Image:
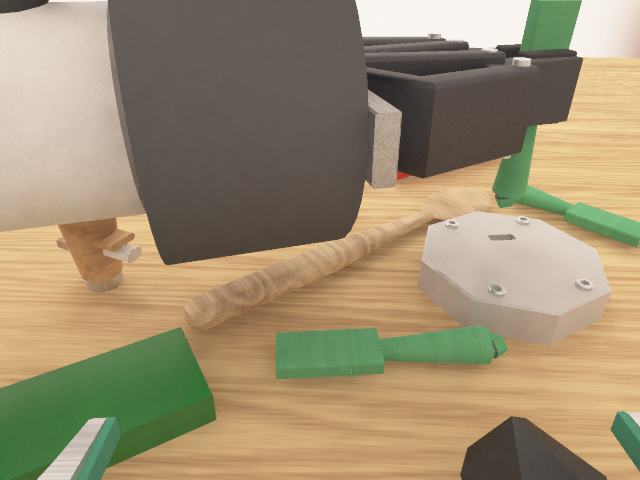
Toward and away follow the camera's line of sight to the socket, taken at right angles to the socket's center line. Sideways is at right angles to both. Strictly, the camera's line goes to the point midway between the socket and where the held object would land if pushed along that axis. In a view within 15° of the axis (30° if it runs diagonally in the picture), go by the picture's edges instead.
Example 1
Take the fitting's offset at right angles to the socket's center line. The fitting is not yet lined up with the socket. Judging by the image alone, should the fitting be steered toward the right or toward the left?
Toward the right
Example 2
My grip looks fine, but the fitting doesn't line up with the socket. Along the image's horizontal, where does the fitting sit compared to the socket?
To the left of it.
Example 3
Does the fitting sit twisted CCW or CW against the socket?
It sits twisted 10° CCW.
